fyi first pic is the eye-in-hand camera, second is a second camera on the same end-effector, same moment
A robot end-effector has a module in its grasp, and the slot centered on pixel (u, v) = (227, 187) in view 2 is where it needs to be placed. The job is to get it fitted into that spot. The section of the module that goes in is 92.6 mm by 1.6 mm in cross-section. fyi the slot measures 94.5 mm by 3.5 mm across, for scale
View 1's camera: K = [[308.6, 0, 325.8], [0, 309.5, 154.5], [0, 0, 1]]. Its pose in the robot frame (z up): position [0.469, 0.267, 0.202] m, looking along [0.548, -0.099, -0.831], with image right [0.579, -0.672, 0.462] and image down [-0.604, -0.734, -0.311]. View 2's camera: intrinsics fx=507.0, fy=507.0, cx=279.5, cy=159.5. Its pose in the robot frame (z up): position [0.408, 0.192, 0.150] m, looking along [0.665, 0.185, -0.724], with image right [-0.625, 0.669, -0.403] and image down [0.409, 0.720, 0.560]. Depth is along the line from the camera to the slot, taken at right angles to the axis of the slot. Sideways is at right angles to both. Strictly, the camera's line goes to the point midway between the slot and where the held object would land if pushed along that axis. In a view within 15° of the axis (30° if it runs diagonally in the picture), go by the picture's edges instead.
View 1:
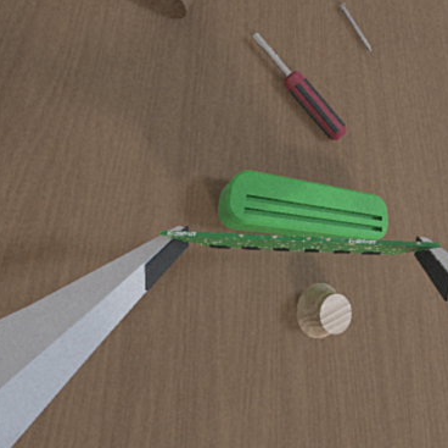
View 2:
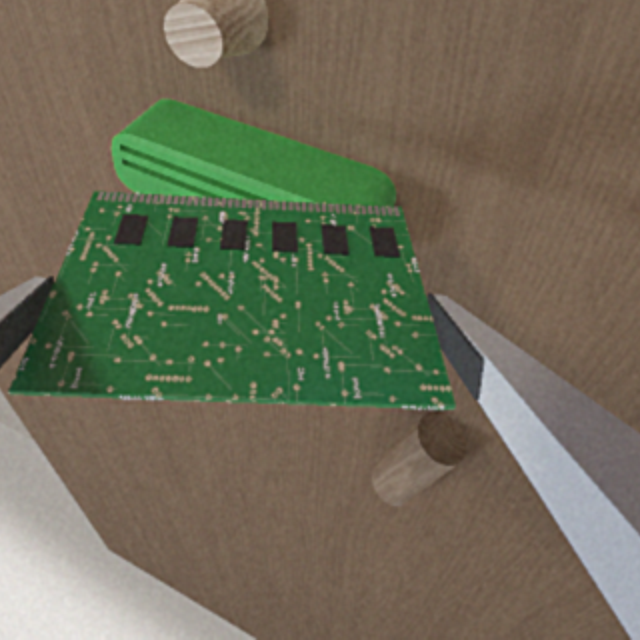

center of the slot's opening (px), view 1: (320, 220)
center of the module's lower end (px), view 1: (304, 249)
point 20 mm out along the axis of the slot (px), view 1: (336, 215)
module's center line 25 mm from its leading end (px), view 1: (303, 246)
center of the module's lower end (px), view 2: (249, 200)
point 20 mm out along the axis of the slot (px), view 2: (198, 223)
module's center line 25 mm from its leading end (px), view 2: (245, 265)
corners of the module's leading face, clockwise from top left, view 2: (101, 190), (394, 206), (393, 210), (102, 194)
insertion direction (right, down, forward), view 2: [0.40, -0.56, 0.72]
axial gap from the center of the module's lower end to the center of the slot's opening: 20.4 mm
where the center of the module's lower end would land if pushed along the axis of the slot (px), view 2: (277, 162)
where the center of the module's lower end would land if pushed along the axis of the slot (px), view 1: (289, 251)
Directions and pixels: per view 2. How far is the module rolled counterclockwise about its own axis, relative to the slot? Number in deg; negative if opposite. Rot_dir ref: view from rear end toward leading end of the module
1
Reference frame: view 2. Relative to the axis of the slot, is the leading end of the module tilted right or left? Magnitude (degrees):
left, 21°
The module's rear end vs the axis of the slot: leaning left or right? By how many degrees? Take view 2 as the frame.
right, 21°
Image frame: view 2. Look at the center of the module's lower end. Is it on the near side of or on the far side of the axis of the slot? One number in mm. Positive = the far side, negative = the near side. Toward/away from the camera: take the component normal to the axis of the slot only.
-25.5
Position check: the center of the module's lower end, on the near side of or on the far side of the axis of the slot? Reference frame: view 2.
near side
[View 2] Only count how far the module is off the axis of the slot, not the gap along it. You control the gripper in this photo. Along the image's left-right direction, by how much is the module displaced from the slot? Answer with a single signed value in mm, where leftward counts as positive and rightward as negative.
-8.6 mm
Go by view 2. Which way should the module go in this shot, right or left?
It should go left.
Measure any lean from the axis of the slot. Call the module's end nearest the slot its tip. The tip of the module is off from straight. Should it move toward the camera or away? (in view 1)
toward
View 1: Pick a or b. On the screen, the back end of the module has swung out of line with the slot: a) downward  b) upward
b
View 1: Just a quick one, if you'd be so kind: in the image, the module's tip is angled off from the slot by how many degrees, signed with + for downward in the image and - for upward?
+5°
